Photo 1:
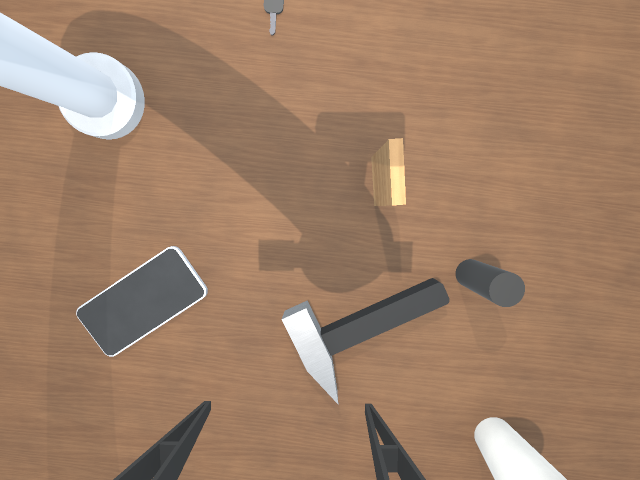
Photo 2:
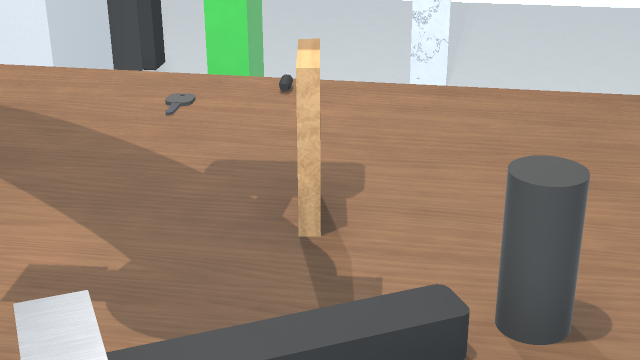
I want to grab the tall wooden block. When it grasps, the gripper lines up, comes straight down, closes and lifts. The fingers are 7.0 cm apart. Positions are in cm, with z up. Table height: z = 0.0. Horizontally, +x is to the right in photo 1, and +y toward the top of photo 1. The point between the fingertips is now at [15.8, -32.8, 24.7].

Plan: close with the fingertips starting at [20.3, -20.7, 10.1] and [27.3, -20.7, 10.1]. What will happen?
The fingers miss it, and close on air.
